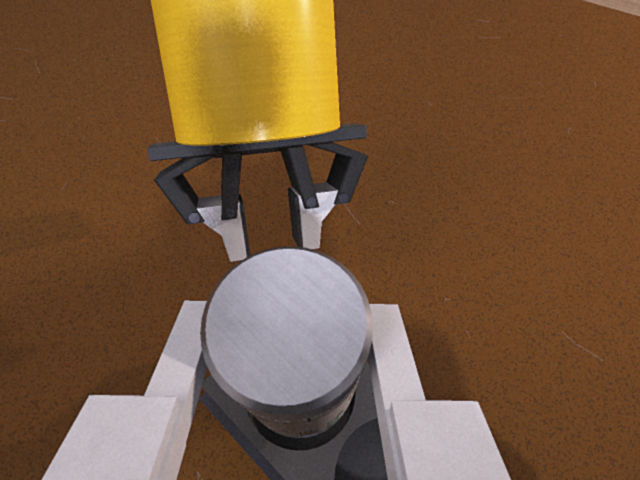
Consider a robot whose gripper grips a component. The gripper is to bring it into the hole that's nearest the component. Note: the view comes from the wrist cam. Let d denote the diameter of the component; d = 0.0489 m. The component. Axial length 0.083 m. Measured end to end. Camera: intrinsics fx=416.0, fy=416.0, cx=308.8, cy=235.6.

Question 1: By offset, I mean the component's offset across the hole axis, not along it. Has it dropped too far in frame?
No
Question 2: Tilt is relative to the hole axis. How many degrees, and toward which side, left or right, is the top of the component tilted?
2.1 degrees, left
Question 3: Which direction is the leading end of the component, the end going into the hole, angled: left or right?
right
